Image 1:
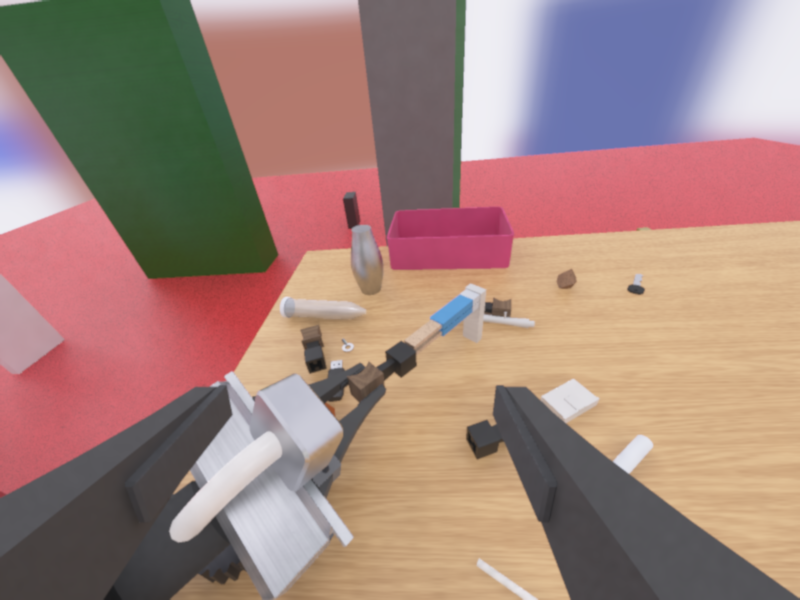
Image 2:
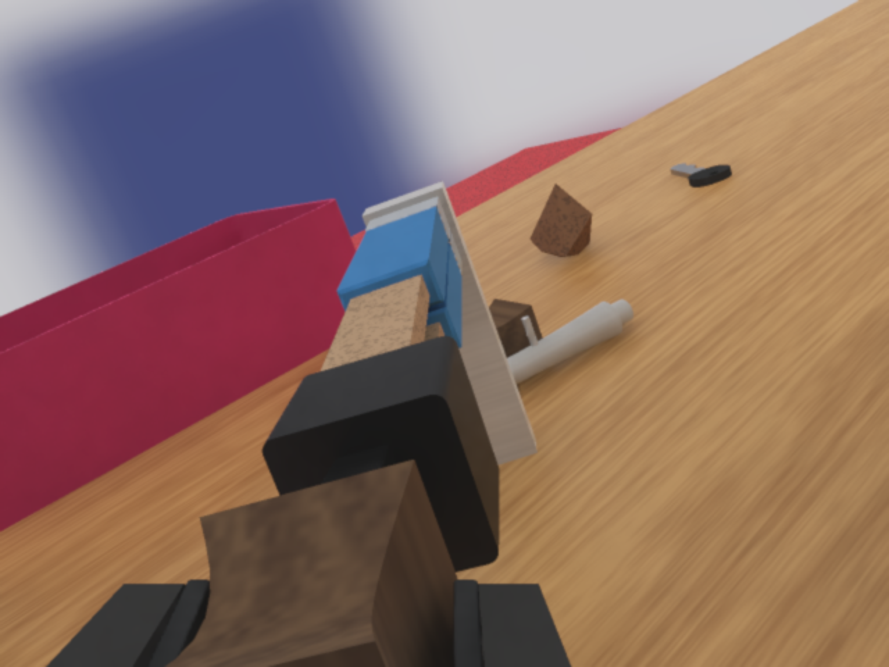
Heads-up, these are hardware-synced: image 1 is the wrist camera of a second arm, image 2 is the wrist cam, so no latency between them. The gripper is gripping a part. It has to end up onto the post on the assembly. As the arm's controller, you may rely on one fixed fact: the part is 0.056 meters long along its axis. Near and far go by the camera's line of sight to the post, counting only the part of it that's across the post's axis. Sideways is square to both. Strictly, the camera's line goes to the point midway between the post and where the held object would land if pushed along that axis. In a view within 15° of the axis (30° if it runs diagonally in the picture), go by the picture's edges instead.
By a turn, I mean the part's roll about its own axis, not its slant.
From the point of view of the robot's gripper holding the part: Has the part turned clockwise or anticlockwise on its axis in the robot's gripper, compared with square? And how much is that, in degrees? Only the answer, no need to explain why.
anticlockwise, 18.0 deg
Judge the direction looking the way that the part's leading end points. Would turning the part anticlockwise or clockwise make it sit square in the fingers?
clockwise
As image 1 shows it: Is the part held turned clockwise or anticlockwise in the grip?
anticlockwise
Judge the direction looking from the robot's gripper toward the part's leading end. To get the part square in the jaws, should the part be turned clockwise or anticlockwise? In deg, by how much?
clockwise, 18.0 deg
